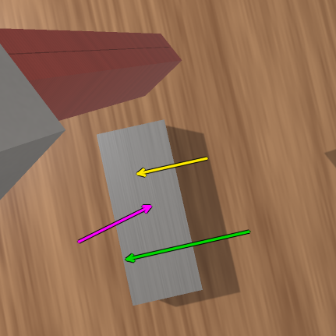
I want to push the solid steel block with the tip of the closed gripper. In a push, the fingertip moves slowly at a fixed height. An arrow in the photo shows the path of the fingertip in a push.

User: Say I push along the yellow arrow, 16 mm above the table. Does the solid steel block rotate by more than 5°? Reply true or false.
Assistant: true
